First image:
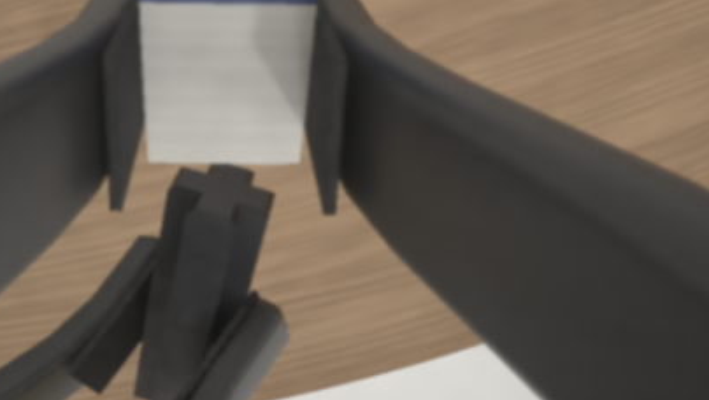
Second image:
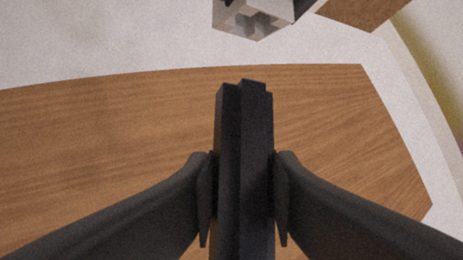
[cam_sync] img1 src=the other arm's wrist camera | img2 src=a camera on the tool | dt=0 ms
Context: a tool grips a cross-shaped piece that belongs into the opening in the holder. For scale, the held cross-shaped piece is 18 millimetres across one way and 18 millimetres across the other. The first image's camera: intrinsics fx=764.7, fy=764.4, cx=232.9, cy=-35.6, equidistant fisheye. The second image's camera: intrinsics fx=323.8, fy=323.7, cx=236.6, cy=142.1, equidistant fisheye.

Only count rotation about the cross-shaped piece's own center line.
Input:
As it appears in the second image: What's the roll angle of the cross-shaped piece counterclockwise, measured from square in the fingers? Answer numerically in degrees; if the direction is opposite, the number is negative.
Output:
-21
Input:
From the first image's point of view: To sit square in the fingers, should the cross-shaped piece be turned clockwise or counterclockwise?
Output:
Clockwise
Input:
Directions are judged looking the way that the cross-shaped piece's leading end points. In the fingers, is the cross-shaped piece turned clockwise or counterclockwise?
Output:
Clockwise
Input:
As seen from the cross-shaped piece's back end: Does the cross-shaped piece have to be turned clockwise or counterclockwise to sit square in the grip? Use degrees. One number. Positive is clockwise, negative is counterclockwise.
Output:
-21
